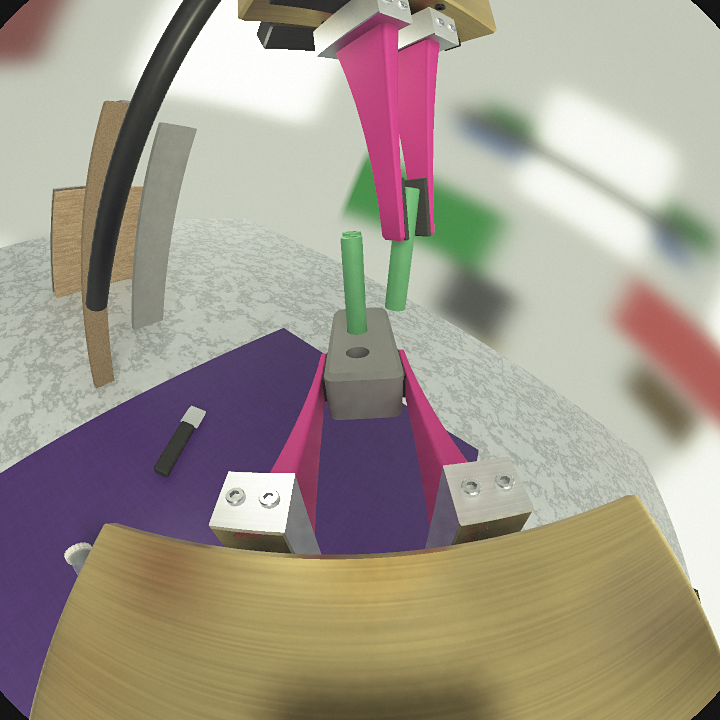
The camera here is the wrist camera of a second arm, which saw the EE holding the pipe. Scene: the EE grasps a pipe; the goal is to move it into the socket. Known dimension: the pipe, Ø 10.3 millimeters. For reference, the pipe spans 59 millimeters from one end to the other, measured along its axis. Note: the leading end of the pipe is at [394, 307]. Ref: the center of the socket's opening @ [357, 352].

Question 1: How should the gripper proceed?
Tilt the pipe's back end 7° to the left, pivoting on its leading end. Move the pipe 18 mm to the left and 23 mm nearer to the camera. Then guide it straight in.
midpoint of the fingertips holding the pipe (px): [409, 237]
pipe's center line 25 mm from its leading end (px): [400, 258]
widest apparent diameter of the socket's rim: 24 px
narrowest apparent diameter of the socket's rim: 11 px
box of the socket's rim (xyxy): [345, 346, 369, 358]
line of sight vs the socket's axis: 62°
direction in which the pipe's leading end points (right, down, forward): [-0.07, 0.86, 0.50]
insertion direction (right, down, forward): [0.05, 0.87, 0.50]
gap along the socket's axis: 12 mm
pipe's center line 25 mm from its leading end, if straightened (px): [394, 258]
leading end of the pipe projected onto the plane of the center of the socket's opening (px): [395, 330]
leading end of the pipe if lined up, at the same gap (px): [356, 327]
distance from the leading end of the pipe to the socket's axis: 29 mm
